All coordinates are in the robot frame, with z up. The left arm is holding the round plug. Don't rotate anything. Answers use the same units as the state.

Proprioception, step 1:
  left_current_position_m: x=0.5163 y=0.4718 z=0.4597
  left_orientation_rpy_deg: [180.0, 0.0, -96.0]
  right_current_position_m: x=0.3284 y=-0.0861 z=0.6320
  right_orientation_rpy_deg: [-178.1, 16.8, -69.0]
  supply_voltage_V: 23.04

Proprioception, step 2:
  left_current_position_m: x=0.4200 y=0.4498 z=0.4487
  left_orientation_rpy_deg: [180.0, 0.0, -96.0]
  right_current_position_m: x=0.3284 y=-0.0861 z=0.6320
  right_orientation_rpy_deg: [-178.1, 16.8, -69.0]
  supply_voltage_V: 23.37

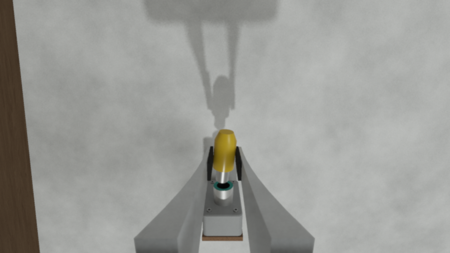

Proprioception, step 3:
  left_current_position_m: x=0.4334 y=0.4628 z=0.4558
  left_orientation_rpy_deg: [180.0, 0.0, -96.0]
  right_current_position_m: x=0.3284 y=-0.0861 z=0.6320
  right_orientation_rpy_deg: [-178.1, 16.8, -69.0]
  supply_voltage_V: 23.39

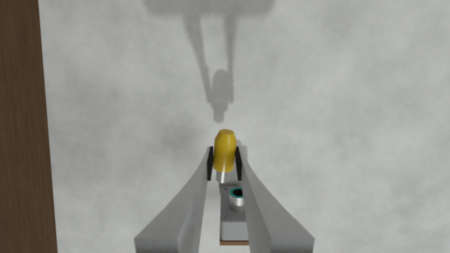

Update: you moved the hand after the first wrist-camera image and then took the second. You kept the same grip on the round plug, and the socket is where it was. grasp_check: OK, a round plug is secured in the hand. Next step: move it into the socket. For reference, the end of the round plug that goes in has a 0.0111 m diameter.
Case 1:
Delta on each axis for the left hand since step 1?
x=-0.0829 y=-0.0090 z=-0.0039
